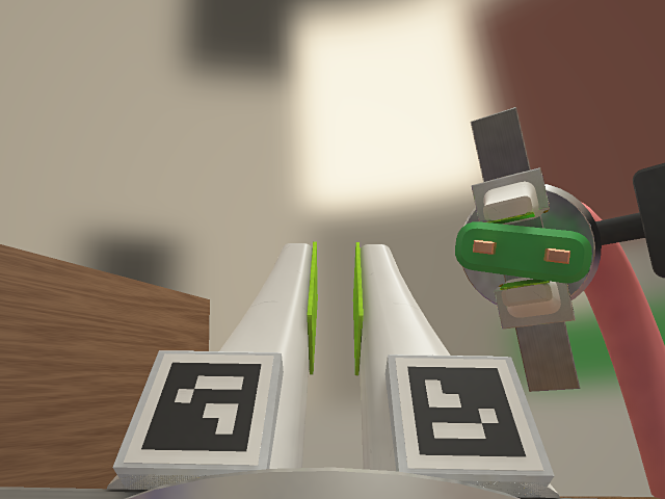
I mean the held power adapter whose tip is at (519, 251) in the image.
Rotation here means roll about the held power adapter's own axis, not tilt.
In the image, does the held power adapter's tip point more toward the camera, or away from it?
toward

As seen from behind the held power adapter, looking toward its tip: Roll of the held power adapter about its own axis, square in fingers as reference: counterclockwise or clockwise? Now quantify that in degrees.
counterclockwise, 19 degrees

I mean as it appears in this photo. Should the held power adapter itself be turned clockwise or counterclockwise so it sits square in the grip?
counterclockwise

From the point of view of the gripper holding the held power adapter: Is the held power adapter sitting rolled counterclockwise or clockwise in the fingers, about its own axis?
counterclockwise
